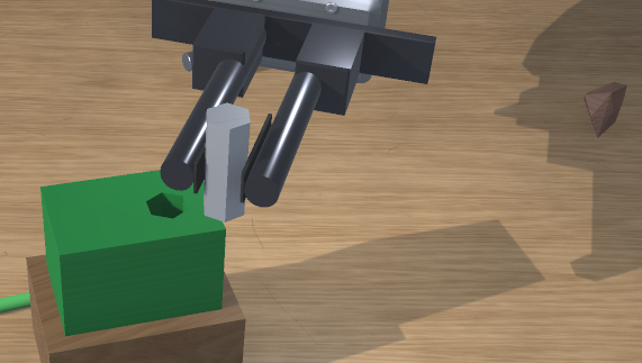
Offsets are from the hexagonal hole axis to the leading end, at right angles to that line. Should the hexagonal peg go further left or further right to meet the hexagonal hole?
left

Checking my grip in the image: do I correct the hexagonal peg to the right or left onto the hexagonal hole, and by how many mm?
Left, 22.1 mm

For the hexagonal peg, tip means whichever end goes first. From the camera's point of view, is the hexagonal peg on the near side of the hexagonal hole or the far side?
The near side.

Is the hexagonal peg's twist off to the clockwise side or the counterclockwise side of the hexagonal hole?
clockwise
